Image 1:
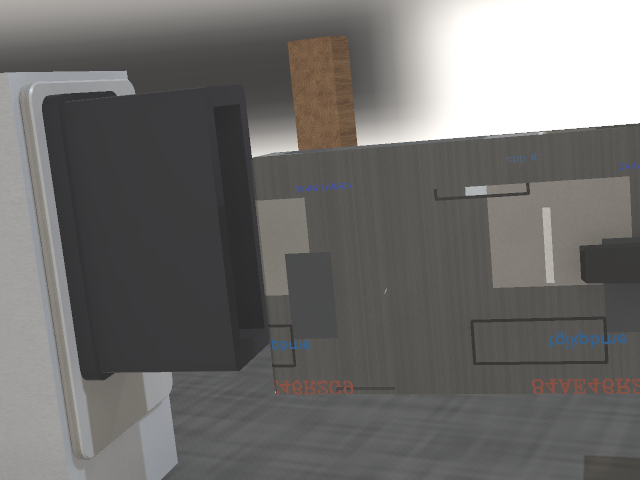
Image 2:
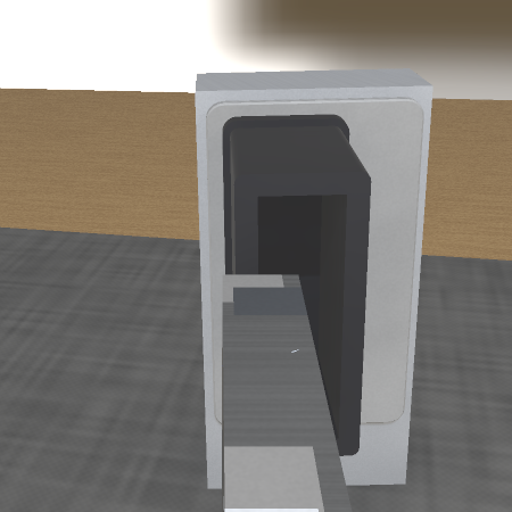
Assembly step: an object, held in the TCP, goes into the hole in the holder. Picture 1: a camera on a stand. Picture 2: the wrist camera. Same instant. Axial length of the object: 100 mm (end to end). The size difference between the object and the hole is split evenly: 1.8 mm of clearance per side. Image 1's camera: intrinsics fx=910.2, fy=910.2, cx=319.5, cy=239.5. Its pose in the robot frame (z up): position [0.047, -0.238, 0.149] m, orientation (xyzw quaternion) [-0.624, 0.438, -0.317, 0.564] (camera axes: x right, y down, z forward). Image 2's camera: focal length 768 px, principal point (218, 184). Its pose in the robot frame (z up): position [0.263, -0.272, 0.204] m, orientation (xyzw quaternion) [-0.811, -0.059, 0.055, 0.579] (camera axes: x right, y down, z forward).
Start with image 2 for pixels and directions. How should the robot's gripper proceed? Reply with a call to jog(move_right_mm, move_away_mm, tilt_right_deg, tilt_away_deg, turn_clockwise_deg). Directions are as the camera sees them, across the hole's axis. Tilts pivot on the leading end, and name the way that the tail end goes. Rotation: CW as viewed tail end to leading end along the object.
jog(12.0, -9.6, 0, 0, -1)
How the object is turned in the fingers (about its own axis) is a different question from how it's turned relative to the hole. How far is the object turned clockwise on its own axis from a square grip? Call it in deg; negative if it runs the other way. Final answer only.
0
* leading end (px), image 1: (272, 271)
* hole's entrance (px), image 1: (240, 224)
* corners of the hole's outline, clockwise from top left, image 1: (213, 106), (239, 103), (264, 328), (241, 348)
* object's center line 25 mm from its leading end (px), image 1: (367, 267)
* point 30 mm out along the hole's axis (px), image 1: (349, 217)
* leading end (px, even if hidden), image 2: (257, 395)
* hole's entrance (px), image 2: (300, 324)
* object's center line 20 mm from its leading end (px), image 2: (262, 454)
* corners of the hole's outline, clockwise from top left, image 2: (257, 196), (347, 194), (338, 438), (259, 440)
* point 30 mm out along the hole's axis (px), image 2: (317, 401)
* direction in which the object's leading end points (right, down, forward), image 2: [0.00, -0.32, 0.95]
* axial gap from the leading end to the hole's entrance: 11.1 mm
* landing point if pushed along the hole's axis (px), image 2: (255, 367)
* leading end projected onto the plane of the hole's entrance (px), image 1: (231, 273)
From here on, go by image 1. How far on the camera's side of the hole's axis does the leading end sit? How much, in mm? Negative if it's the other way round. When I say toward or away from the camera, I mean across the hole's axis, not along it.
8.4
